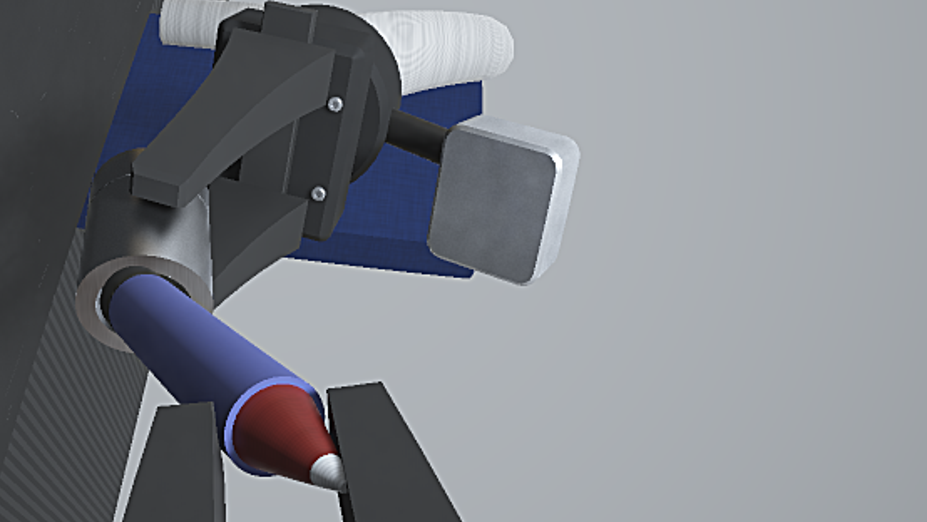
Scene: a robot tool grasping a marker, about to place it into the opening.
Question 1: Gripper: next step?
Tilt the marker's back end 16° to the left and 30° further from the camera, pivoting on its leading end. Shift the marker 11 mm further from the camera. Then slide it straight in.
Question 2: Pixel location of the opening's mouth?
(144, 307)
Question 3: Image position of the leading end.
(132, 298)
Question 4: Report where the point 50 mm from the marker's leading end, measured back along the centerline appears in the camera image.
(215, 374)
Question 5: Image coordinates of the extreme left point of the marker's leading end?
(103, 298)
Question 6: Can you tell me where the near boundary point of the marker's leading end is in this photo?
(129, 269)
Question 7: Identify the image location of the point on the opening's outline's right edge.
(192, 310)
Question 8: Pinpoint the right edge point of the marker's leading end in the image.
(161, 298)
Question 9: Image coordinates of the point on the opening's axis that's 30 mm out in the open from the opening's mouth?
(140, 407)
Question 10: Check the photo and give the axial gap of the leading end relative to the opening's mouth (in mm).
9 mm
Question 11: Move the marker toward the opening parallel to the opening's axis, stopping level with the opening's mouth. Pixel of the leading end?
(134, 271)
